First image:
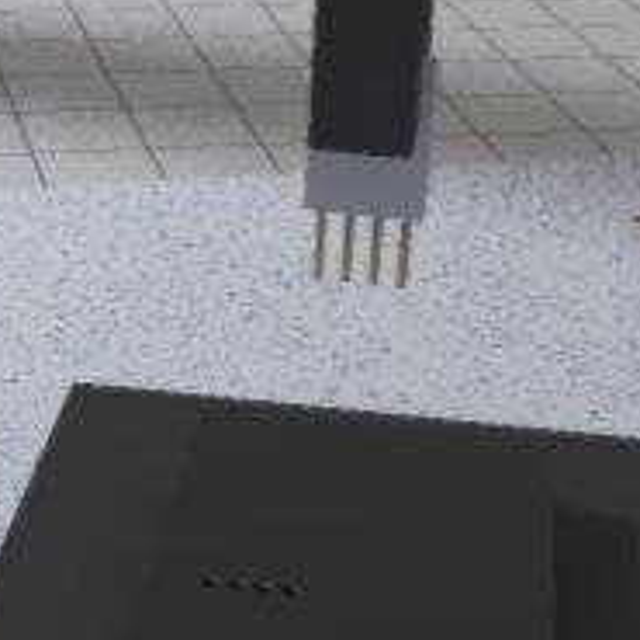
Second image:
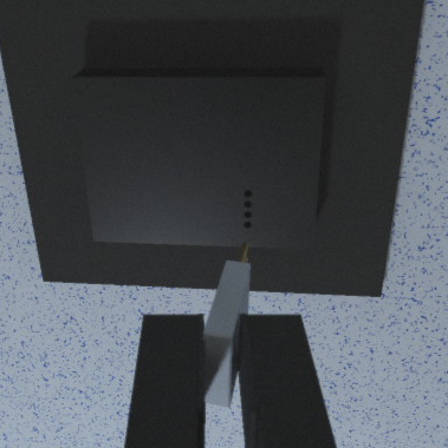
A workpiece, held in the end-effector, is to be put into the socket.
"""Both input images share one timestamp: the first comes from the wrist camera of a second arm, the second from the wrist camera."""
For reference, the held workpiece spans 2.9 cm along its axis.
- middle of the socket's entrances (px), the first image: (249, 586)
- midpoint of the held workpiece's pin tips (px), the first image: (359, 282)
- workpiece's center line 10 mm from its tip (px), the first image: (365, 204)
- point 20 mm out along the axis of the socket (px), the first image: (256, 449)
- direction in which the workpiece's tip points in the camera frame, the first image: [-0.07, 0.98, 0.20]
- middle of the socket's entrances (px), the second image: (247, 209)
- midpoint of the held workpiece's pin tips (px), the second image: (244, 266)
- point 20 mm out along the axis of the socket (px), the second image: (246, 247)
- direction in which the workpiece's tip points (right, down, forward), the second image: [0.23, -0.40, 0.89]
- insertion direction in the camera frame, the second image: [0.11, -0.41, 0.91]
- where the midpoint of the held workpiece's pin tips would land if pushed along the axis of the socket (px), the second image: (248, 174)
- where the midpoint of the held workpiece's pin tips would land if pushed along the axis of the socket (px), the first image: (337, 596)
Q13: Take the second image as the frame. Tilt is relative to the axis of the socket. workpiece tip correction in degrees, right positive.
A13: -7
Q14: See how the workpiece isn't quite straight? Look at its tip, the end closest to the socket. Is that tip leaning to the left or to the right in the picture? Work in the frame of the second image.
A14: Right
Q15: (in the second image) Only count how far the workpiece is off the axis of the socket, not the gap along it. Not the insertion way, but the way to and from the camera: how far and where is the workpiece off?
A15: 11.6 mm too close to the camera
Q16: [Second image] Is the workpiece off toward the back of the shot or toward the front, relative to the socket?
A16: Toward the front
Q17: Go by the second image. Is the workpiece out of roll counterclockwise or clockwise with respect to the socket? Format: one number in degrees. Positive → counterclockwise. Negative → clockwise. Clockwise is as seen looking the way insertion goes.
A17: -2
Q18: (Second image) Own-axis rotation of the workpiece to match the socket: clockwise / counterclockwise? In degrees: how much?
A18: counterclockwise, 2 degrees
